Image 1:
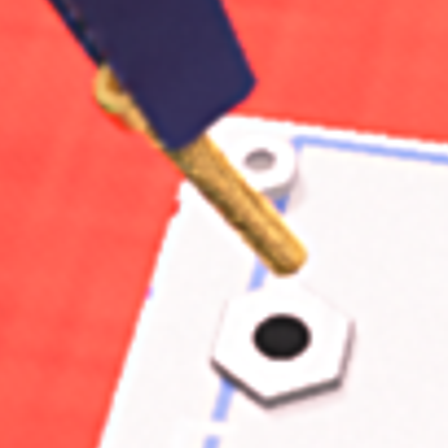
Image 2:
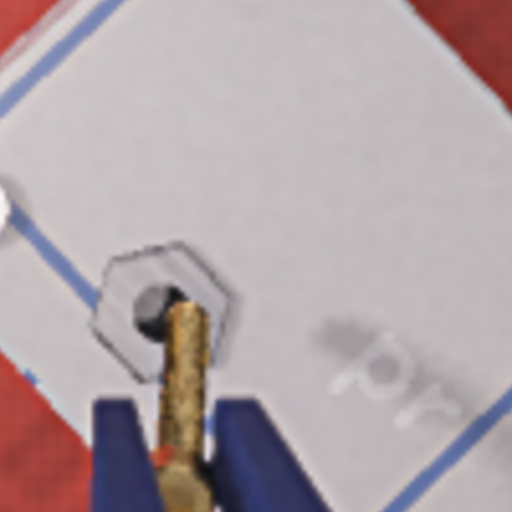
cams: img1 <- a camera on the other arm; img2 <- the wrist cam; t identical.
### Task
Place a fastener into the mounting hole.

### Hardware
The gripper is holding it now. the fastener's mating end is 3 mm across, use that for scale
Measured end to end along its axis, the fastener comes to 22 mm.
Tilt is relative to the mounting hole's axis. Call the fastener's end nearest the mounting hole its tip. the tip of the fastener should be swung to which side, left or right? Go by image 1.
left
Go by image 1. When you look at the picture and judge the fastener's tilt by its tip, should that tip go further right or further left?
The tip should go further left.
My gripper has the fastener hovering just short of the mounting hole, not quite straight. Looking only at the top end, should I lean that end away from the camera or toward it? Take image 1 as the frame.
Away from the camera.
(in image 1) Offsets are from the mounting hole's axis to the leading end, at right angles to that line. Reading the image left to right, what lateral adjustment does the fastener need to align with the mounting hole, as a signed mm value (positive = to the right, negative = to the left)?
-0.8 mm
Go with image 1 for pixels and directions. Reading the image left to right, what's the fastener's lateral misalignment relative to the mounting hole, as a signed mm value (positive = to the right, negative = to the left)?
+0.8 mm
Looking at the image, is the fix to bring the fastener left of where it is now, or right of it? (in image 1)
The fix is to bring it left.
